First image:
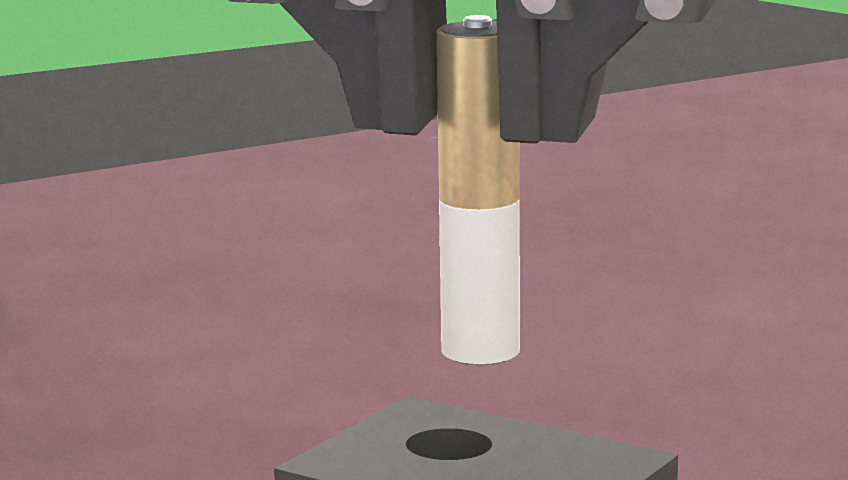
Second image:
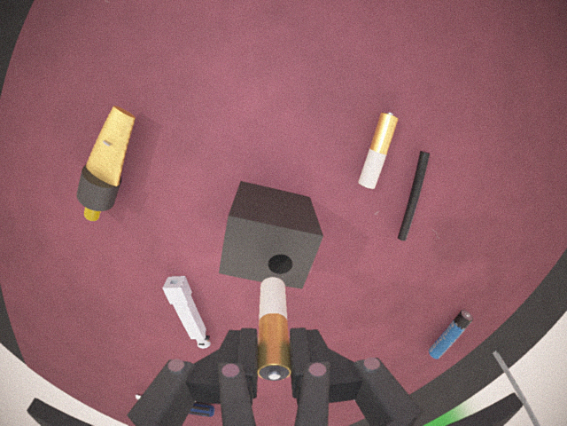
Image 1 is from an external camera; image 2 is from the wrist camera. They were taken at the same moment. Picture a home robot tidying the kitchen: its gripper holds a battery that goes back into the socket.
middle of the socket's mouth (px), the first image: [448, 443]
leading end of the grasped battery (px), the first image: [480, 352]
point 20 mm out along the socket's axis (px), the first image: [449, 302]
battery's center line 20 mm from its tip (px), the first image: [479, 209]
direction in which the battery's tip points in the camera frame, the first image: [0.02, 0.95, 0.30]
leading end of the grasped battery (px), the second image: [272, 286]
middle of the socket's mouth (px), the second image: [280, 264]
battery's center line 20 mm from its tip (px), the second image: [273, 319]
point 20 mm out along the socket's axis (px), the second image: [281, 293]
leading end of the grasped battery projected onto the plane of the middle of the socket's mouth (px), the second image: [272, 268]
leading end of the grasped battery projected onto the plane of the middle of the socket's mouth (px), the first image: [480, 440]
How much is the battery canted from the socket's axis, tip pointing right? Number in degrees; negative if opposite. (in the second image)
-0.2
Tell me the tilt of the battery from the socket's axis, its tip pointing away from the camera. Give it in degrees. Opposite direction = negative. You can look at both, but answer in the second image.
+2.4
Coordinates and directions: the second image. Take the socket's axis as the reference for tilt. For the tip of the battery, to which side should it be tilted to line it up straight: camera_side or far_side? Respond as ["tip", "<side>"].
["tip", "camera_side"]
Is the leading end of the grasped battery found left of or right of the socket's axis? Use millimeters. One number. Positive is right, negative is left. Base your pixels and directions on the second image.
-4
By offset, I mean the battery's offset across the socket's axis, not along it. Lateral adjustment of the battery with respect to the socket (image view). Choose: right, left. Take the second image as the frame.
Right
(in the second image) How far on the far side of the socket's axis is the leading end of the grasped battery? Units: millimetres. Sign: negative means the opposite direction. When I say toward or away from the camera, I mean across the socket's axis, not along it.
+2
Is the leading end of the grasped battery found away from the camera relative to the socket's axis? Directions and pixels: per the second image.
yes
